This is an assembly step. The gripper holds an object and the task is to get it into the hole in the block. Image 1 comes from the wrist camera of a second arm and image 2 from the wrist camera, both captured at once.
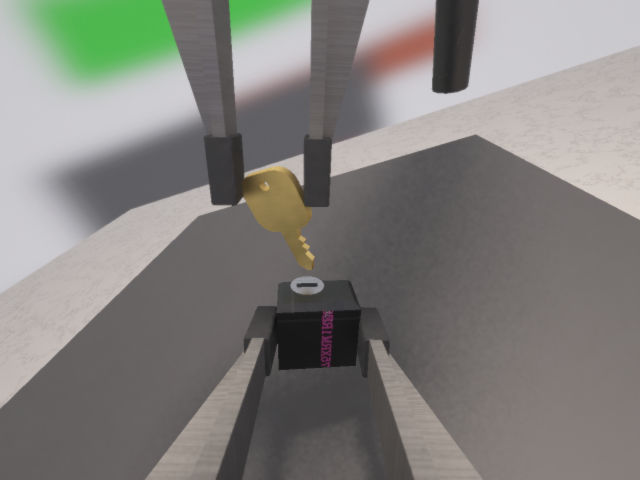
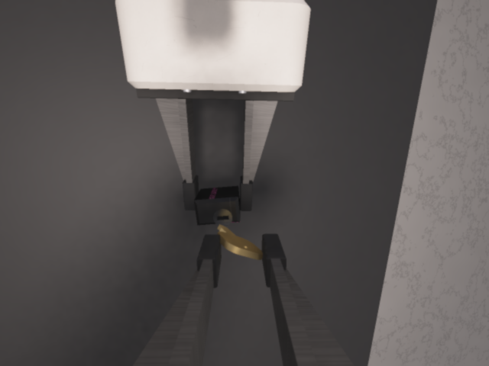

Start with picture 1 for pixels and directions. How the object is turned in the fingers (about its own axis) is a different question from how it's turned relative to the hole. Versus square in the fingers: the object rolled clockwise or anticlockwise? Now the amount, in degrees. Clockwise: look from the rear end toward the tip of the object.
26 degrees clockwise
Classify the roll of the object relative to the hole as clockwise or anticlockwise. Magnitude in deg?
31 degrees clockwise
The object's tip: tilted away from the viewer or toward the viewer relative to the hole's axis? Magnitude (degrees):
6 degrees away
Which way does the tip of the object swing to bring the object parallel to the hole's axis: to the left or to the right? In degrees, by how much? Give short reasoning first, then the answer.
Tip at (310, 267)
30 mm back along its center line: (281, 211)
If it were straight, that would be at (312, 203)
The difference has a component of 30.6 px to the left
At about 2.49 px/mm, that's 30.6 / 2.49 = 12.3 mm
Its rear end leans asin(12.3 / 30) = 24° that way, so its tip points to the right
So: 24 degrees left
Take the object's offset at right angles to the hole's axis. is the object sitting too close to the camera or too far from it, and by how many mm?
too far from the camera, 3.9 mm
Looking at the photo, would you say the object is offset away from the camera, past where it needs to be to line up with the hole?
Yes
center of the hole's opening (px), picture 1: (307, 285)
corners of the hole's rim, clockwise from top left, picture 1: (296, 283), (317, 282), (318, 286), (296, 287)
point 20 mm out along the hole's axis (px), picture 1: (307, 243)
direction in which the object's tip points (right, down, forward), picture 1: [0.39, 0.81, 0.44]
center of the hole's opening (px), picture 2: (222, 217)
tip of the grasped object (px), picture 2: (220, 226)
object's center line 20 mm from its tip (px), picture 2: (230, 236)
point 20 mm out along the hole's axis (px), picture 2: (220, 230)
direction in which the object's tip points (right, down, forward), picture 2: [-0.41, -0.11, 0.91]
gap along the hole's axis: 6.4 mm
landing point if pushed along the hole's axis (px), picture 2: (221, 222)
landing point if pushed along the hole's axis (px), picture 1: (310, 280)
